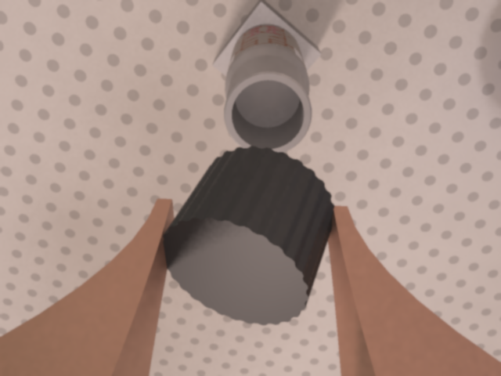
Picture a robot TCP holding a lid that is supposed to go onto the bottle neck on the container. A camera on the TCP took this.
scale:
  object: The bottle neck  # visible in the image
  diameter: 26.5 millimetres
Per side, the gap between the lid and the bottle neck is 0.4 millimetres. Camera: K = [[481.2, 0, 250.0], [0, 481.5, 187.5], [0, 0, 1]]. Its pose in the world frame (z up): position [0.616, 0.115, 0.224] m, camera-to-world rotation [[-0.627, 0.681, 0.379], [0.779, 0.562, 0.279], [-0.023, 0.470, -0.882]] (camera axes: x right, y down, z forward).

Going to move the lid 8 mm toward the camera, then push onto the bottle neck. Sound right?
Not yet. Tilt the lid's tail end 20° right and 14° toward the camera, pivoting on its leading end. Then make that move, and push it straight on.

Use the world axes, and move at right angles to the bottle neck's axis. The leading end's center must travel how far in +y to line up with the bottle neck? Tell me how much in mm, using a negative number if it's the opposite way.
-5

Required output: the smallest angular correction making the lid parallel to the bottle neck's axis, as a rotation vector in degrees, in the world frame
[-6, -23, 0]

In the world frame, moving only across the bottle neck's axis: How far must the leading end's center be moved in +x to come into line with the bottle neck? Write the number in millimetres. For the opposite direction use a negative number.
-7

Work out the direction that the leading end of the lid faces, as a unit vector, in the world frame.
[-0.39, 0.11, -0.91]
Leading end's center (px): [267, 202]
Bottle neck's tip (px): [267, 115]
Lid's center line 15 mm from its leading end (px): [245, 247]
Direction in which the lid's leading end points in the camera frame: [0.35, -0.64, 0.69]
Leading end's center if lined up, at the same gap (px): [269, 170]
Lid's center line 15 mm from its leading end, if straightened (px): [268, 237]
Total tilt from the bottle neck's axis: 24°
